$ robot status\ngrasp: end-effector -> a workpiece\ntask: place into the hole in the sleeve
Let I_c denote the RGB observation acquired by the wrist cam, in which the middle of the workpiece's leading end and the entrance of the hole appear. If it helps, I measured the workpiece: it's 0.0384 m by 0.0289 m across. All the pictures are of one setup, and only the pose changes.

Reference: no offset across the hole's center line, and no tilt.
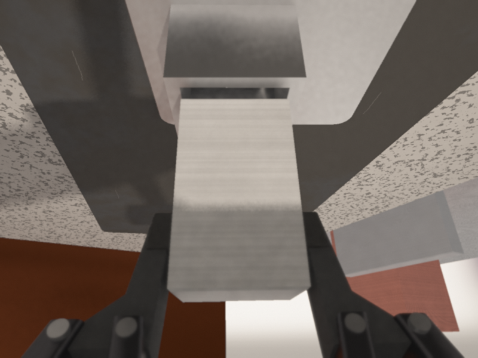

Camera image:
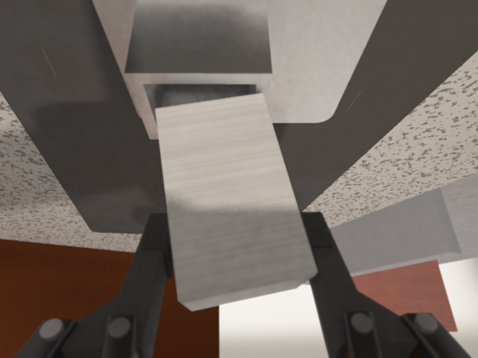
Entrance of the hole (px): (202, 111)
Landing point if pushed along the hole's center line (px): (211, 115)

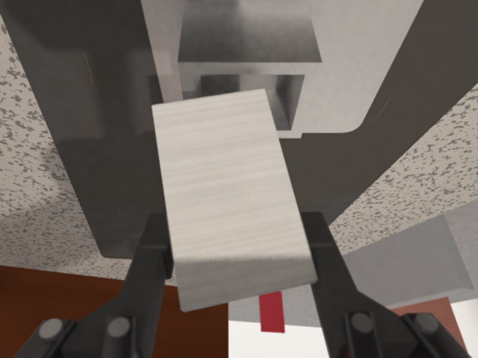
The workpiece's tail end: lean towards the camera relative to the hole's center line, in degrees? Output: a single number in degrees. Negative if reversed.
-14
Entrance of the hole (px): (247, 105)
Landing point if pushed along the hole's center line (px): (210, 103)

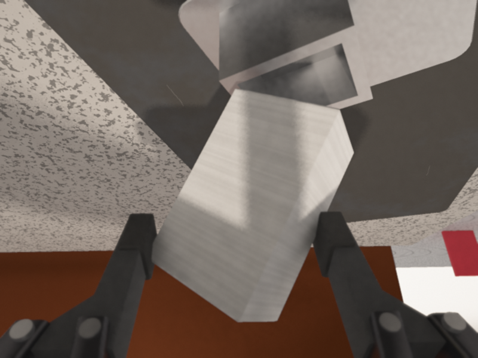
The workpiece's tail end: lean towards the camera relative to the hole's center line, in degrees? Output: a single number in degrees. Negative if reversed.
-9
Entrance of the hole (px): (299, 90)
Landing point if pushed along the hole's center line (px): (291, 80)

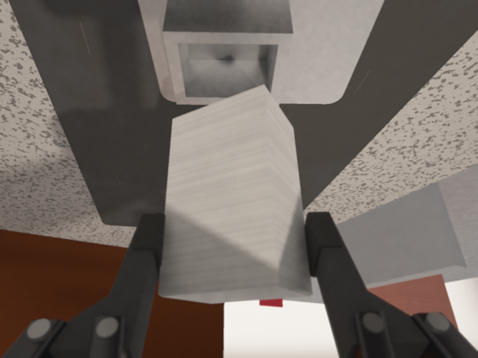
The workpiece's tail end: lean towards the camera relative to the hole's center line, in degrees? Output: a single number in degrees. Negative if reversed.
-3
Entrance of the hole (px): (228, 73)
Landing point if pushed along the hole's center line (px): (234, 74)

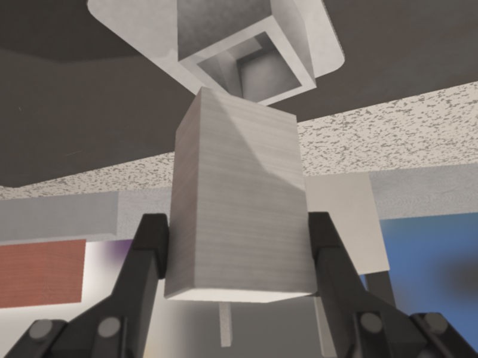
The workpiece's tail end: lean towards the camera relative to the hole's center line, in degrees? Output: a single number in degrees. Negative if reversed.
+7
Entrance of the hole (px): (253, 75)
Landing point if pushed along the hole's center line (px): (230, 75)

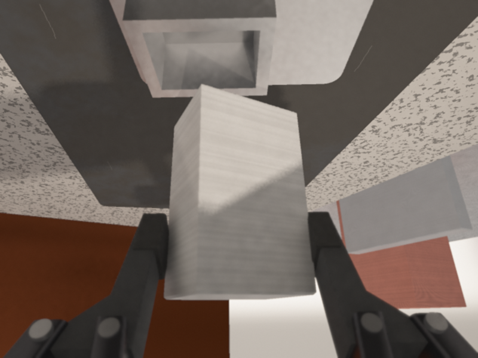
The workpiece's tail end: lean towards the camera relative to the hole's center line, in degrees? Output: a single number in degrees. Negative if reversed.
0
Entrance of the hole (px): (205, 63)
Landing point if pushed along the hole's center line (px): (233, 82)

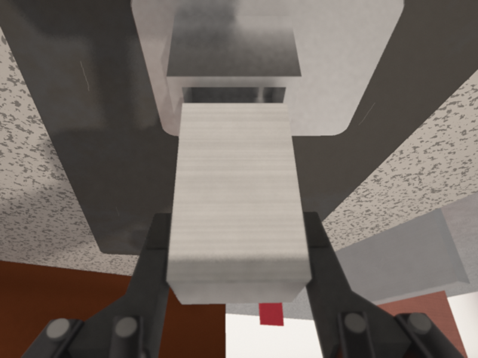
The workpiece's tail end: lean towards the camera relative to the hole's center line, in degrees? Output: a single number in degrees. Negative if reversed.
0
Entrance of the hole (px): (233, 114)
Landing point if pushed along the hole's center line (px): (233, 114)
